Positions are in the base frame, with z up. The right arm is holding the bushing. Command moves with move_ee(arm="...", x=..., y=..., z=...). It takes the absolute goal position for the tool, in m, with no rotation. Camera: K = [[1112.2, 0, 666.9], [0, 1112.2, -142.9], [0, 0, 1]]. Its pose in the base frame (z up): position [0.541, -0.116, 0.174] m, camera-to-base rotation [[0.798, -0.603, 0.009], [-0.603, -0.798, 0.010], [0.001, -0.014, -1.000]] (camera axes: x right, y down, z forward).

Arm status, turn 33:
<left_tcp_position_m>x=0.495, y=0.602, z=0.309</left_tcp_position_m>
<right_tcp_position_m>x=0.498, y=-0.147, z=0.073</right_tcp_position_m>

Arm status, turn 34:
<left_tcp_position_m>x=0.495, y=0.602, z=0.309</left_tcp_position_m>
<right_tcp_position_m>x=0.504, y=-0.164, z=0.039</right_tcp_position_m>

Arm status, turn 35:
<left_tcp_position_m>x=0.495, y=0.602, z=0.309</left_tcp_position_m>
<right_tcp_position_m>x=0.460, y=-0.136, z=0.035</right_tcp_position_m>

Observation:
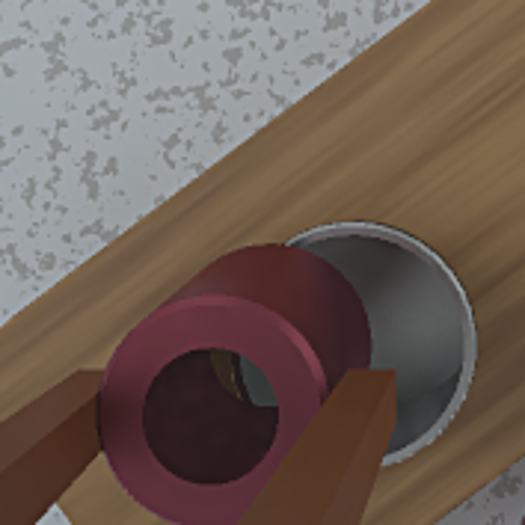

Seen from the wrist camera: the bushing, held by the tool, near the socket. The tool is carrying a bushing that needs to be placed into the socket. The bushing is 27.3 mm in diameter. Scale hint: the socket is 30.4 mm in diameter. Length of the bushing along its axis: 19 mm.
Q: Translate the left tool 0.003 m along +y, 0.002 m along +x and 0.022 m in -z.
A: move_ee(arm="left", x=0.497, y=0.605, z=0.287)
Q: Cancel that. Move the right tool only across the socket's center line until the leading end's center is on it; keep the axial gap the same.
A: move_ee(arm="right", x=0.468, y=-0.143, z=0.035)
